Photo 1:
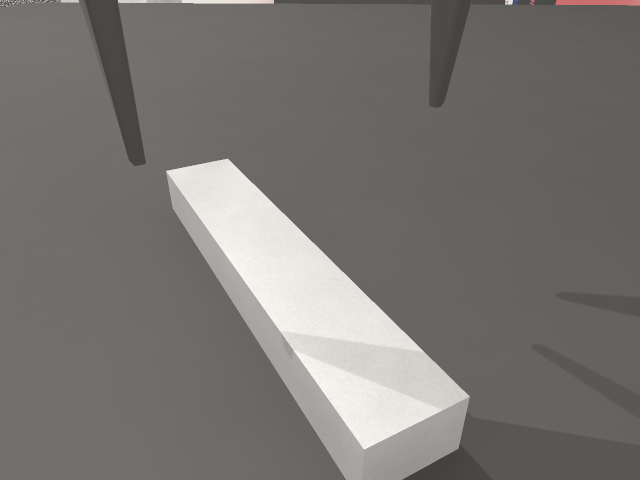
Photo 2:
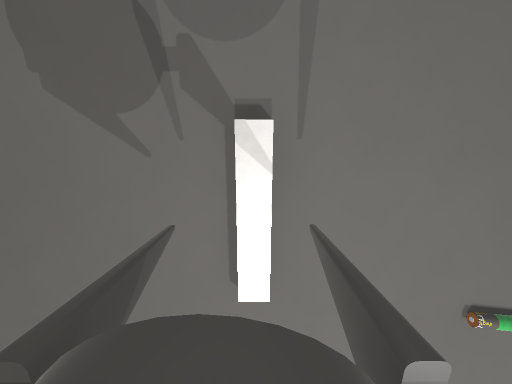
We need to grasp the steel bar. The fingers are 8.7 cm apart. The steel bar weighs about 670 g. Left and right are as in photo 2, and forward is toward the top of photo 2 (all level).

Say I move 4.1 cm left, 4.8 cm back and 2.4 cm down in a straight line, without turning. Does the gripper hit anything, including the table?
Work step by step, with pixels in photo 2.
Path of the gripper's tip: [242, 226] to [193, 269]
Height above the table: 6.3 cm to 3.9 cm
Nothing is in the way.
Answer: No
